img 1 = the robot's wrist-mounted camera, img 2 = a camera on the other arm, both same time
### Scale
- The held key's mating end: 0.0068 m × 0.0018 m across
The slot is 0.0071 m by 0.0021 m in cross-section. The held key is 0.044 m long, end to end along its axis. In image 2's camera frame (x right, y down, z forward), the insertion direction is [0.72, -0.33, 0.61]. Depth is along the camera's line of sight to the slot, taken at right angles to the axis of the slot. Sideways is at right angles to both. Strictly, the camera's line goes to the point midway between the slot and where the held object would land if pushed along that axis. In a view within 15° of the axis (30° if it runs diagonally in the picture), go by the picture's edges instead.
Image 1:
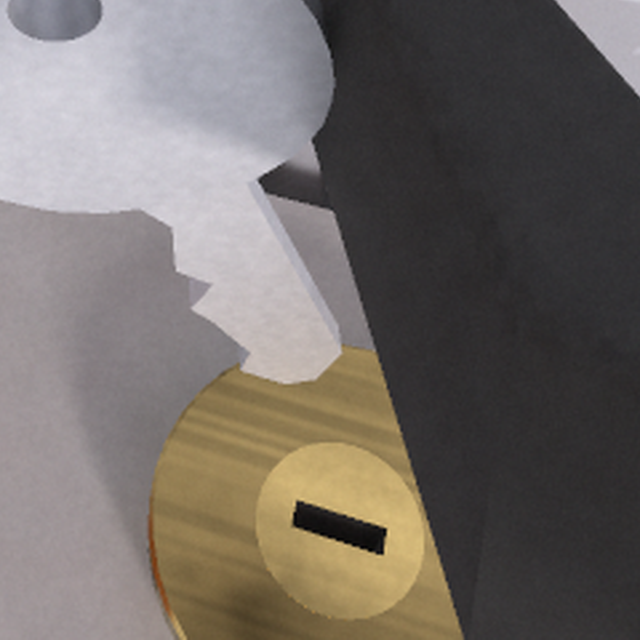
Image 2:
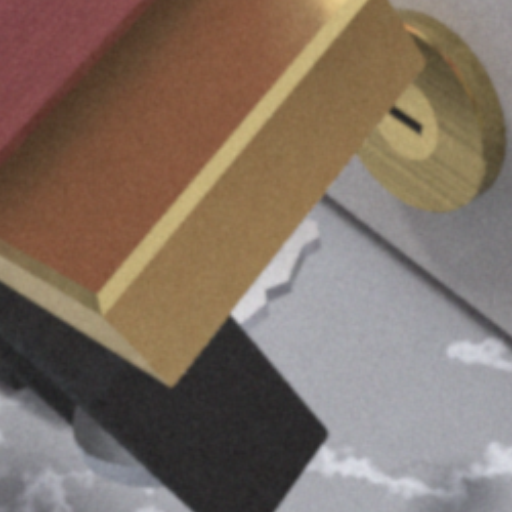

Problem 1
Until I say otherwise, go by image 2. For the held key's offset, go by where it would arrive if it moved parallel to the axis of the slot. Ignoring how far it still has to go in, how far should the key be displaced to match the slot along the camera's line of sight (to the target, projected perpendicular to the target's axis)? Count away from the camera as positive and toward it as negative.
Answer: +1.4 mm
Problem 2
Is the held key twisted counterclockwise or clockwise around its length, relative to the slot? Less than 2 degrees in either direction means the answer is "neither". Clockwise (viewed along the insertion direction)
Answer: Counterclockwise
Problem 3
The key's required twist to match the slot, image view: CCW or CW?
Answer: CW
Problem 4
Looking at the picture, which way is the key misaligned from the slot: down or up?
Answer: Down
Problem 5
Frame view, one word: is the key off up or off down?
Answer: down
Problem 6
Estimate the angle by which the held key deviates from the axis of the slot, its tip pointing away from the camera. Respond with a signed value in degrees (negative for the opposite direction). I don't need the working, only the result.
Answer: 13.4
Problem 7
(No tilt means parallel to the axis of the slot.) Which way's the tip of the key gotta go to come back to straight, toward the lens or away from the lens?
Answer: Toward
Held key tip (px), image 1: (299, 368)
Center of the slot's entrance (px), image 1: (339, 527)
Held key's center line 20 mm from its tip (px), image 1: (201, 215)
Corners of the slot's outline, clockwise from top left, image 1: (296, 499), (387, 528), (382, 556), (291, 526)
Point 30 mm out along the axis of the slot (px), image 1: (400, 404)
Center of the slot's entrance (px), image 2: (404, 118)
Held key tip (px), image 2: (310, 226)
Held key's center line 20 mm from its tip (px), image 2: (232, 325)
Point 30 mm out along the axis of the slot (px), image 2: (241, 207)
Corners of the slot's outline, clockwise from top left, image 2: (387, 100), (423, 124), (421, 136), (385, 111)
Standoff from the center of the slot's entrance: 23.3 mm
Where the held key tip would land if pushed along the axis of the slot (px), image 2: (431, 154)
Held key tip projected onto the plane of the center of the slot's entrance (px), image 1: (272, 467)
